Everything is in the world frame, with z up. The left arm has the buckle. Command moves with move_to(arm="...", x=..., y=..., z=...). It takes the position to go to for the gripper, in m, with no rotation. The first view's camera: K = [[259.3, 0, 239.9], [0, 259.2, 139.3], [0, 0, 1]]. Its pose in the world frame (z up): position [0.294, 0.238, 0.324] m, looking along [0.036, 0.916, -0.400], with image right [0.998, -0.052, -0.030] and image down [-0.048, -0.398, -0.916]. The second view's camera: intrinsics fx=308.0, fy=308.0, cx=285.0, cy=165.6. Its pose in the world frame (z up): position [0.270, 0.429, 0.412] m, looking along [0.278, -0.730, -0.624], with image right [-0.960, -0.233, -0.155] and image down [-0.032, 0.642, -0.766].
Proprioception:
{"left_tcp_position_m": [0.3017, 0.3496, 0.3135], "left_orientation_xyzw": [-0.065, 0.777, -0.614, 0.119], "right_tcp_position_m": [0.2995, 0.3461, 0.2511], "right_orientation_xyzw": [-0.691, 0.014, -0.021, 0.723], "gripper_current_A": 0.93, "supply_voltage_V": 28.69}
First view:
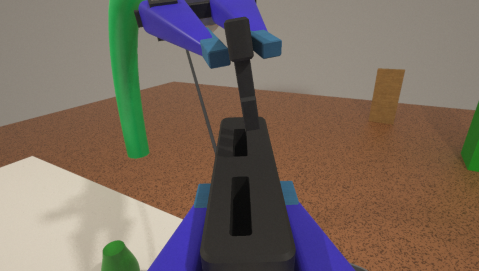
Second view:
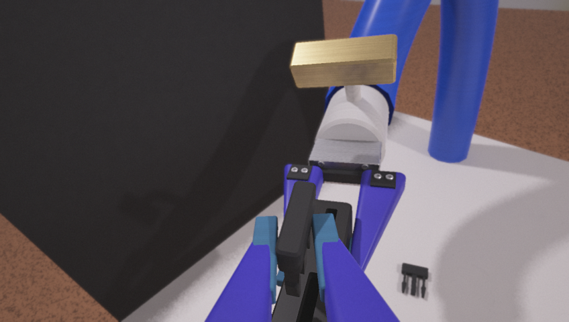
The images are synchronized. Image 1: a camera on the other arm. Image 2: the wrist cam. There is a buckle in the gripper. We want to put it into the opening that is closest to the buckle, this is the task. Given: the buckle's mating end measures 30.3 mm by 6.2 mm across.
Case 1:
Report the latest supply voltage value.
28.69 V
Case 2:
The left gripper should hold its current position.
move_to(arm="left", x=0.3017, y=0.3496, z=0.3135)
